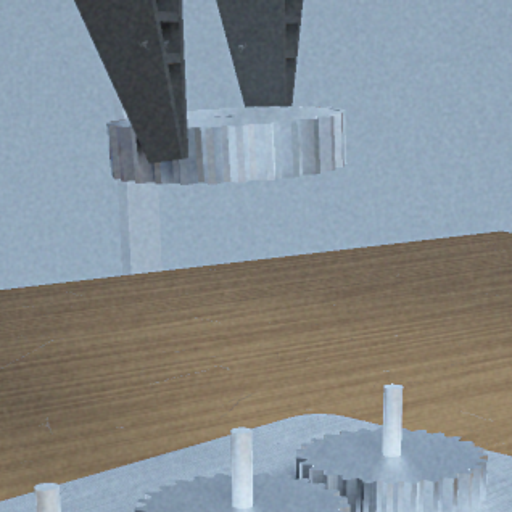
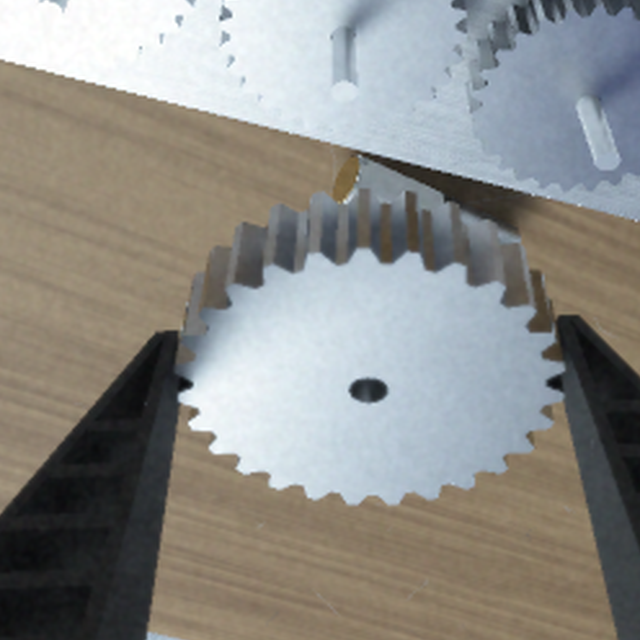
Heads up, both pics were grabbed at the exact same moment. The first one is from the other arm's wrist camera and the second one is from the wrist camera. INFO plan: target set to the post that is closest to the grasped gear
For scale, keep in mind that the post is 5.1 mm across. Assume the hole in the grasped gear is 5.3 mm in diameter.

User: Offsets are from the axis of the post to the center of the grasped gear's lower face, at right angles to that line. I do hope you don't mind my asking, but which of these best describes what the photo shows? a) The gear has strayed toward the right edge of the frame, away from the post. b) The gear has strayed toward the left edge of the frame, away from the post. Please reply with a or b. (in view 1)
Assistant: b

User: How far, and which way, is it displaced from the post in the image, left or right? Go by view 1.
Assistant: 1.7 mm left

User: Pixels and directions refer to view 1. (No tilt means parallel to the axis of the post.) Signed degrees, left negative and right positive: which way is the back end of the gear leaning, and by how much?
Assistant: -2.6°

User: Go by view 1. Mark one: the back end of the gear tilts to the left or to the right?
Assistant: left

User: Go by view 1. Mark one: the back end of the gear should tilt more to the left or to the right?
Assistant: right

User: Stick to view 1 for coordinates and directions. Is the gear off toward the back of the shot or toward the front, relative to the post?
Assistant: Toward the back
